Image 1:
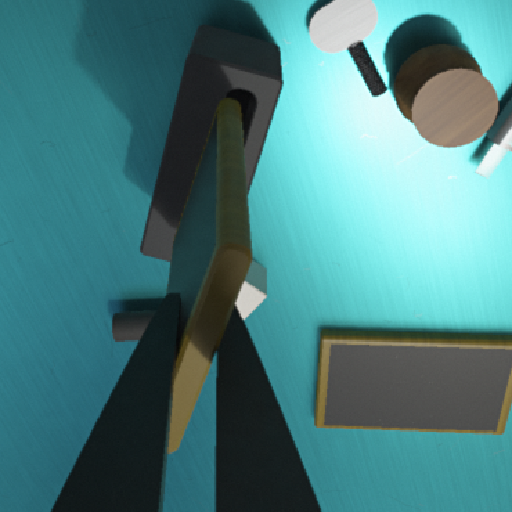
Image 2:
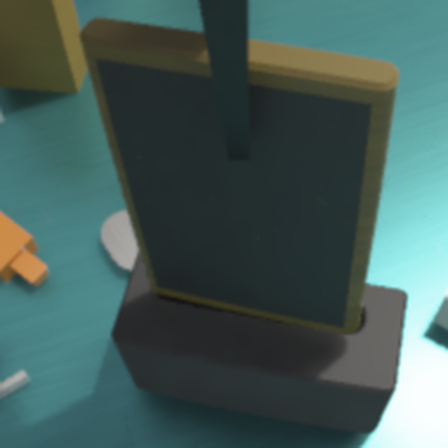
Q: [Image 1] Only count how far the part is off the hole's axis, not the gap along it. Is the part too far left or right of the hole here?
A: left
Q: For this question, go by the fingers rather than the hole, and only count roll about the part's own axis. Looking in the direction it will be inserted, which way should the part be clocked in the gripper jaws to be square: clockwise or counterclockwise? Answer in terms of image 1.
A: Counterclockwise
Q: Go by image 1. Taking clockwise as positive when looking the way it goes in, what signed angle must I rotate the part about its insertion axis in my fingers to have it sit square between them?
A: -17°
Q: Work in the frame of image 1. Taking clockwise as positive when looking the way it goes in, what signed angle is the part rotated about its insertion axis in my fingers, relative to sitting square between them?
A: 17°
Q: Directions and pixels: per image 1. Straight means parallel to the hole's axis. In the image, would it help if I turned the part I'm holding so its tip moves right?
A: Yes
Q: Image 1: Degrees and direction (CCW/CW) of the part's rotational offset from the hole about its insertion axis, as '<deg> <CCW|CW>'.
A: 3 CW
